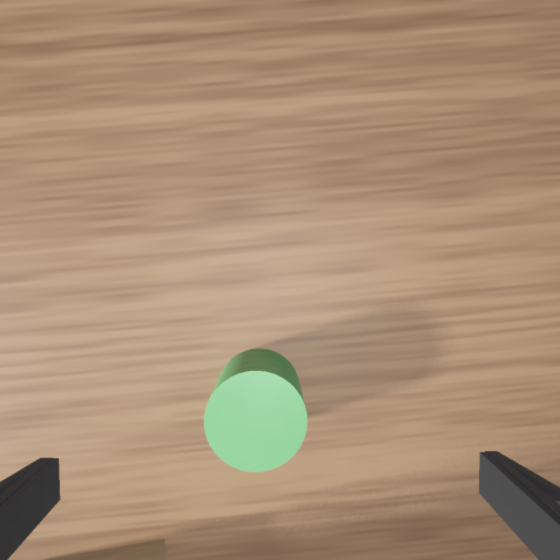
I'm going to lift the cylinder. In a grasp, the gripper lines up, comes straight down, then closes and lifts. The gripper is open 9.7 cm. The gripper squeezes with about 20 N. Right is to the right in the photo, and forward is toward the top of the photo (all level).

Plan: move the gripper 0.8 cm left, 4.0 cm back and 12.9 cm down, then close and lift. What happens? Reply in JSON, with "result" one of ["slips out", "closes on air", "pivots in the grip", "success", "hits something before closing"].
{"result": "success"}

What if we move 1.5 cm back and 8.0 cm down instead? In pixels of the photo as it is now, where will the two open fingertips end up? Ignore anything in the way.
(160, 409) and (382, 406)

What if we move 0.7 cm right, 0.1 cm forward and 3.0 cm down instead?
(135, 421) and (450, 417)

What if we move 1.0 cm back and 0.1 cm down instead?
(64, 518) and (474, 510)
